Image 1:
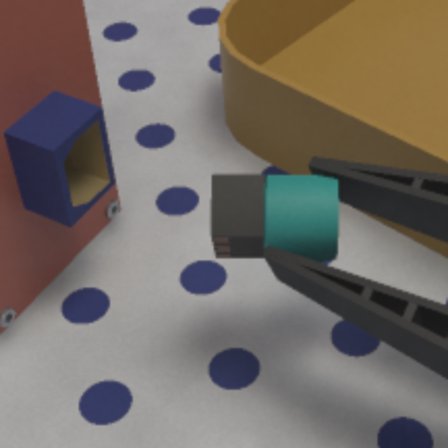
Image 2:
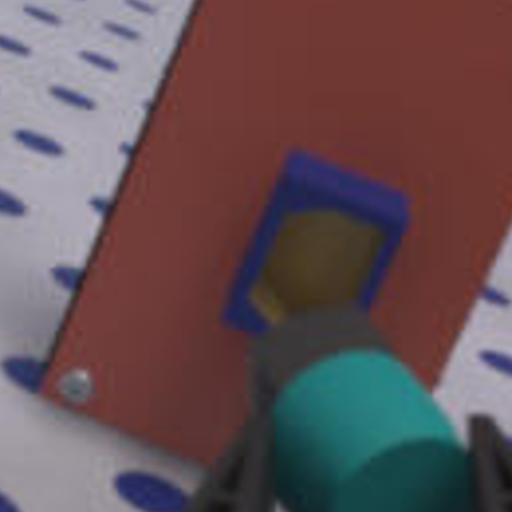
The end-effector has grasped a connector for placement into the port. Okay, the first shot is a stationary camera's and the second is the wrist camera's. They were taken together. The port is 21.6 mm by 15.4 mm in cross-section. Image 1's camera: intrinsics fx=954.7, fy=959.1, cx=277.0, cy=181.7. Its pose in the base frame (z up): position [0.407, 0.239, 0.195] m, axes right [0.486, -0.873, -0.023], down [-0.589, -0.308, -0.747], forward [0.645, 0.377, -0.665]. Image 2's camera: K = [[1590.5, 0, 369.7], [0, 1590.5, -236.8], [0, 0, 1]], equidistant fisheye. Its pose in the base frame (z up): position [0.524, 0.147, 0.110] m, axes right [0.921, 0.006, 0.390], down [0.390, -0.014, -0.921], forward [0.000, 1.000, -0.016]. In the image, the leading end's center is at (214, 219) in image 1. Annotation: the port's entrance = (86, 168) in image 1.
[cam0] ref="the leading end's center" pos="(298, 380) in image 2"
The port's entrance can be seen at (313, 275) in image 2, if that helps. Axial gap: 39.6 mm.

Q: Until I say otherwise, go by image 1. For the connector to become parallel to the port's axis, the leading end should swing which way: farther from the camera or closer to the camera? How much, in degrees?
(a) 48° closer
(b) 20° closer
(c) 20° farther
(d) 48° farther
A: c
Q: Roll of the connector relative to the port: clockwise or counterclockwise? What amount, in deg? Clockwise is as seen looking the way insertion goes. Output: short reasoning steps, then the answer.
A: Across its leading end, its midline runs from (213, 247) to (215, 192)
Matched to the port, that would run from (212, 240) to (216, 199)
So it's rolled about 23° counterclockwise
So: Counterclockwise, 23°
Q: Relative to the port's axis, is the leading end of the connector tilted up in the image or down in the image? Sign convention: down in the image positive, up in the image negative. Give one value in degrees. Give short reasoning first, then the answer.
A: Leading end at (214, 219)
30 mm back along its center line: (335, 219)
If it were straight, that would be at (321, 260)
The difference has a component of 44.0 px up in the image
At about 4.14 px/mm, that's 44.0 / 4.14 = 10.6 mm
Its tail end leans asin(10.6 / 30) = 21° that way, so its leading end points down in the image
So: 21
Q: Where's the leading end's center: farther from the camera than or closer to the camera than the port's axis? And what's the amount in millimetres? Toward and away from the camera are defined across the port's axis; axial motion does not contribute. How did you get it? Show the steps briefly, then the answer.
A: Image 1: leading end at (214, 219), port at (86, 168)
Image 2: leading end at (298, 380), port at (313, 275)
Let g be the gap along the axis, d the offset away from image 1's camera, and s the offset downward in image 1
s ≈ 0.7 mm
In image 1 it looks 33.6 mm out along the axis: 0.84 g + 0.55 d = 33.6
In image 2 it looks 14.1 mm out along the axis: 0.33 g + 0.86 d + 0.39 s = 14.1
Solving: g = 39.4 mm, d = 1.0 mm
So: Farther, 1.0 mm
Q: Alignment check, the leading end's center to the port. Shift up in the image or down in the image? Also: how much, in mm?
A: Up, 0.7 mm
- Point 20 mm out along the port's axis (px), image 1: (148, 191)
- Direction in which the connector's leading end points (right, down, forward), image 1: [-1.00, 0.00, 0.02]
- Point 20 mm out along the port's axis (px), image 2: (308, 321)
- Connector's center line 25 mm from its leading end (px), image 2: (382, 490)
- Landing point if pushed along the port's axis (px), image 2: (311, 280)
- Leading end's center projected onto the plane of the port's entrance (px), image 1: (87, 171)
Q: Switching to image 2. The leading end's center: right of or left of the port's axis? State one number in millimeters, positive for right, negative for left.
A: -0.3
